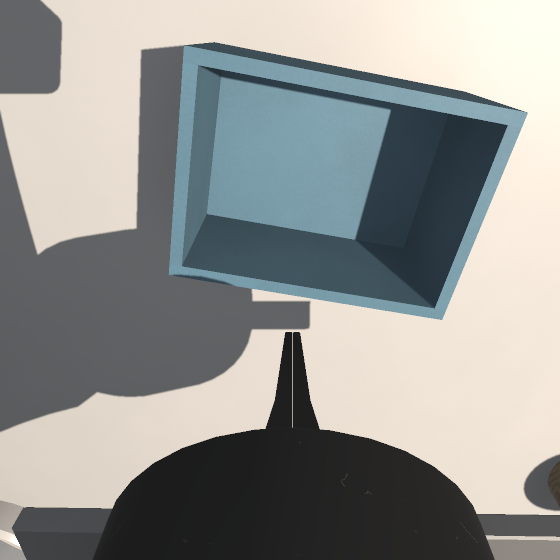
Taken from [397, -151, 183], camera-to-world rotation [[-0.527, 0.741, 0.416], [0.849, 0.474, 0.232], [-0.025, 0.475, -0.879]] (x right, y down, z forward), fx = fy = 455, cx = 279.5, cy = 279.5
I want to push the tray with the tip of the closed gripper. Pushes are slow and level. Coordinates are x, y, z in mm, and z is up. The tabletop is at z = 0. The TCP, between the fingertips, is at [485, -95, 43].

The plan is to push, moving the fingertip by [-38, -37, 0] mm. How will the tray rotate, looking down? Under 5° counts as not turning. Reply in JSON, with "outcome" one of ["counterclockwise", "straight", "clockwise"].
{"outcome": "clockwise"}
